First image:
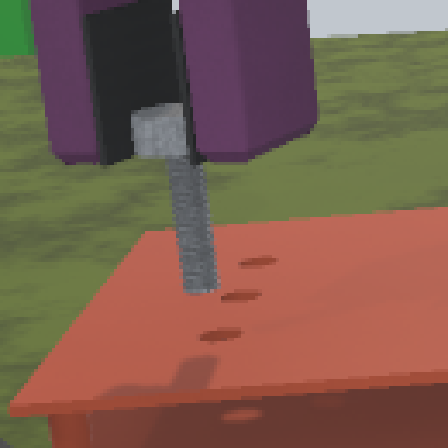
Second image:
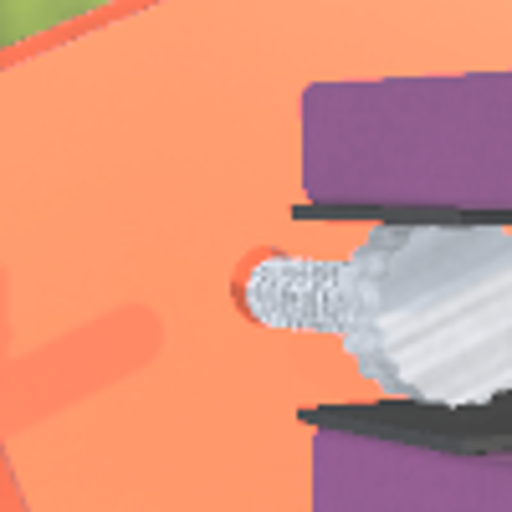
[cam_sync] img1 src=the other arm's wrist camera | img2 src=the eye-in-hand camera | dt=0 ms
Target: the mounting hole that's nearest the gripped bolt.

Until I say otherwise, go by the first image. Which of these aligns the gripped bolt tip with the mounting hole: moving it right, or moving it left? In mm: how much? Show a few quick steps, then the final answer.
Leading end at (201, 289), mounting hole at (221, 335)
Gap along the axis ≈ 7.2 mm
Pushed straight in, it lands at (208, 342)
Its miss has a component of 13.3 px left
Scale that way ≈ 7.73 px/mm
Offset = 13.3 / 7.73 = 1.7 mm
Answer: Right, 1.7 mm
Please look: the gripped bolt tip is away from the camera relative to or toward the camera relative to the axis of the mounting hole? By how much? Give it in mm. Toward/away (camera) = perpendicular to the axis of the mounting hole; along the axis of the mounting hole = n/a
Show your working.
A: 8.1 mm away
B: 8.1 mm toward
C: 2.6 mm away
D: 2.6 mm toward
The first image: leading end at (201, 289), mounting hole at (221, 335)
The second image: leading end at (276, 291), mounting hole at (266, 286)
Let g be the gap along the axis, d the offset away from the first image's camera, and s the offset to the right in the first image
s ≈ -1.7 mm
In the first image it looks 6.2 mm out along the axis: 0.96 g + 0.27 d = 6.2
In the second image it looks 0.3 mm across the axis (down is positive): -0.63 d + 0.78 s = 0.3
Solving: g = 7.2 mm, d = -2.6 mm
Answer: D
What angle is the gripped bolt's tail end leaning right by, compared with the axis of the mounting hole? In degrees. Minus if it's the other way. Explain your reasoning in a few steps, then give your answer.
Leading end at (201, 289)
20 mm back along its center line: (181, 137)
If it were straight, that would be at (182, 137)
The difference has a component of 0.6 px left
At about 7.99 px/mm, that's 0.6 / 7.99 = 0.1 mm
Its tail end leans asin(0.1 / 20) = 0° that way
Answer: 0
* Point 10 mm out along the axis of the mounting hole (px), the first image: (211, 262)
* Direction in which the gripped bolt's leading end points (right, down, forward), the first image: [0.09, 0.97, 0.24]
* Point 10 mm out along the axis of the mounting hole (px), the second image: (335, 293)
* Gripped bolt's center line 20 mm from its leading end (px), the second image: (430, 306)
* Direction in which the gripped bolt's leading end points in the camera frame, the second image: [-0.37, 0.00, 0.93]
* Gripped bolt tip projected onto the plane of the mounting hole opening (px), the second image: (228, 287)
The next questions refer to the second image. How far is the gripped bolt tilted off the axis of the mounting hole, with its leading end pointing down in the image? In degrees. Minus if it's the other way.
0
